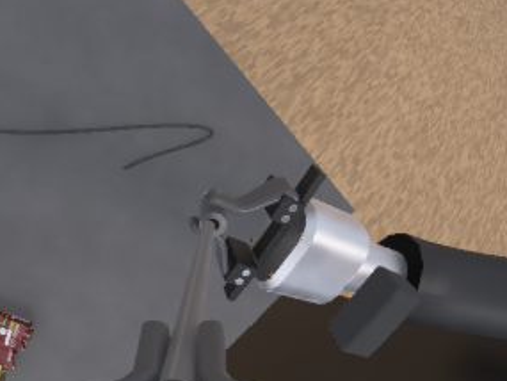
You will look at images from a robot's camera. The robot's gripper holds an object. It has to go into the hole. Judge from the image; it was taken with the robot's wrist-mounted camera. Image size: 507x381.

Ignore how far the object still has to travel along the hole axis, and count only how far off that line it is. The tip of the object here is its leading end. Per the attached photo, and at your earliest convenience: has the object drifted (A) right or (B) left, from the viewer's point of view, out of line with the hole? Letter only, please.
B

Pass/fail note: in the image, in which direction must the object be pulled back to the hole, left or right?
Right

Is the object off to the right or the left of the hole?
It's off to the left.

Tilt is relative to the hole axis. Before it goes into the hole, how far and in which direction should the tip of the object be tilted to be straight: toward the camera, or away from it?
16° toward the camera

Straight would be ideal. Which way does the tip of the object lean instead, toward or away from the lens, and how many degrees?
Away from the lens, 16°

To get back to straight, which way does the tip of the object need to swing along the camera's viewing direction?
Toward the camera

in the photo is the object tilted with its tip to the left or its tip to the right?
right
